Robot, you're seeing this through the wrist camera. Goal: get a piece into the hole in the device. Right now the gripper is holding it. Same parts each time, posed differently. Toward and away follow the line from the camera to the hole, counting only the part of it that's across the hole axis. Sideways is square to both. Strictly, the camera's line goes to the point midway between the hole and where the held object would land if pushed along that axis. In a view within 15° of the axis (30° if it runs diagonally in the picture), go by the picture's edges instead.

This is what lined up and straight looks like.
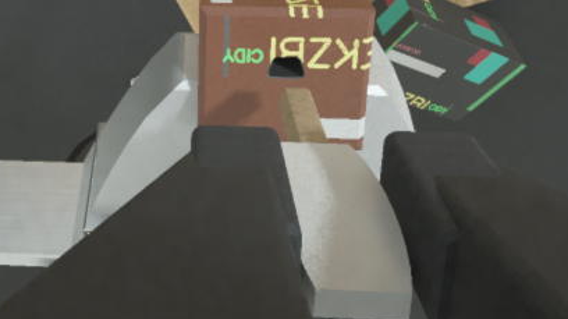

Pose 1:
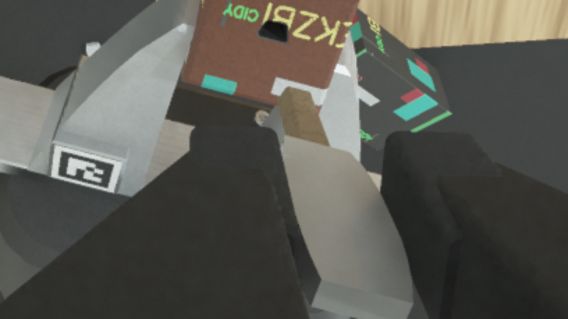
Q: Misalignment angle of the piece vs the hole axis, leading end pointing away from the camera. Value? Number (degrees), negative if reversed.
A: 0
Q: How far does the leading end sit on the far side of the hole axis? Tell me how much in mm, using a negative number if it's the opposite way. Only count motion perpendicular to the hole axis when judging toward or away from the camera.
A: 0.0
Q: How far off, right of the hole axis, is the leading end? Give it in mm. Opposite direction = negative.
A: 0.0
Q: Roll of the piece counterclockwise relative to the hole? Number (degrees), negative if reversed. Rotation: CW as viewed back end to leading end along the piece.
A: 0
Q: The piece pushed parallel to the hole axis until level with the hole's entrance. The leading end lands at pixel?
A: (274, 31)

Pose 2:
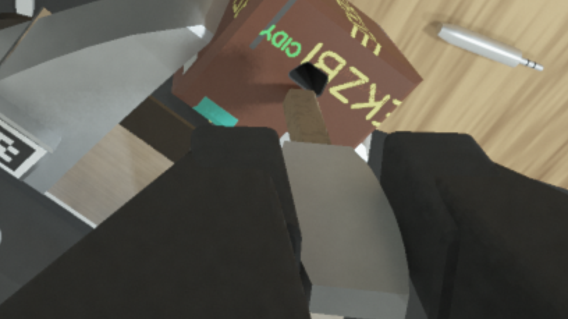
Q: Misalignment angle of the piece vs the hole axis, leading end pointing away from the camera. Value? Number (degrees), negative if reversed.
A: 1
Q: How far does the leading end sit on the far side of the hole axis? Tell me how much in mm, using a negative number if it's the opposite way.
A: 1.4
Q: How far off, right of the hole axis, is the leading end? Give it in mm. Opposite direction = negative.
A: -2.1
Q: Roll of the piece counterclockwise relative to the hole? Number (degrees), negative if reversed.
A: 34
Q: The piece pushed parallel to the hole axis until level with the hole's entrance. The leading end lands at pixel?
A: (298, 92)
